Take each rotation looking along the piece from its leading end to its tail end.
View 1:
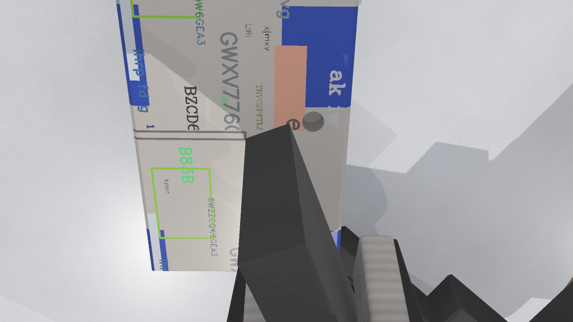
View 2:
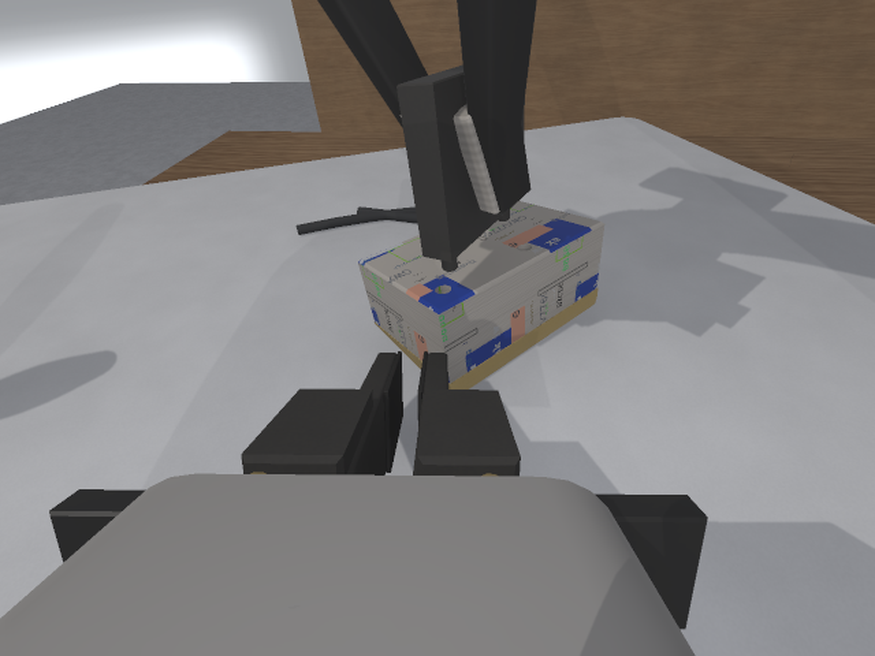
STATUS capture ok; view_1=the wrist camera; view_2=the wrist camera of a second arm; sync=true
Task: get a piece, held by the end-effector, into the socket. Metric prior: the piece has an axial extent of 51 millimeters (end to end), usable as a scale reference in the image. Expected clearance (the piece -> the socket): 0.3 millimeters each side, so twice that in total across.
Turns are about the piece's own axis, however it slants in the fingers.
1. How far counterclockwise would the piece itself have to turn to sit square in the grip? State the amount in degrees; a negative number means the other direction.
20
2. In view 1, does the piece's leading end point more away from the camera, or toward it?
away
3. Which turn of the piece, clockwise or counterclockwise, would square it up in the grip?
counterclockwise
